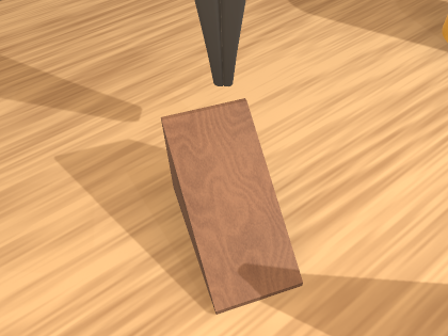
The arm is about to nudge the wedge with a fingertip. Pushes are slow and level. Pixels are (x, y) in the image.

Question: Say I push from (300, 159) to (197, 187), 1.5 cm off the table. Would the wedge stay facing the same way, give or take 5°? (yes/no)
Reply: no
